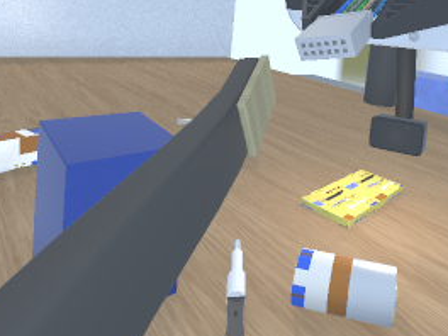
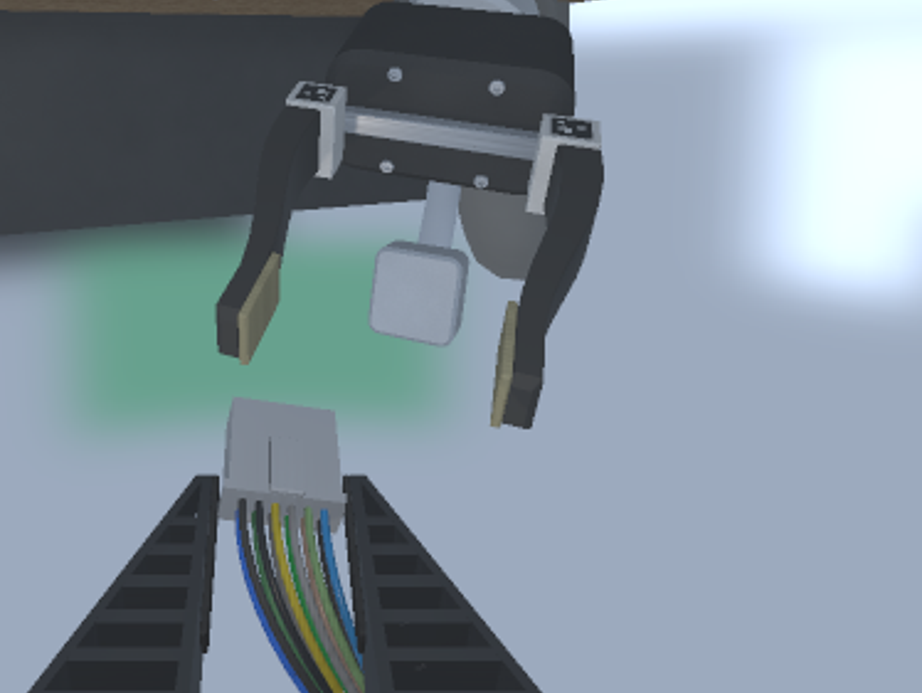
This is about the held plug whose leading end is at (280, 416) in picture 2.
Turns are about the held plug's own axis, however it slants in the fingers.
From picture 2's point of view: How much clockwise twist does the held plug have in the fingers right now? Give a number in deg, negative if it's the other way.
+11.4

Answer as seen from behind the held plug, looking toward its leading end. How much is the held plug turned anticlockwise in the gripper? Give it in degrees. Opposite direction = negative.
-11.4
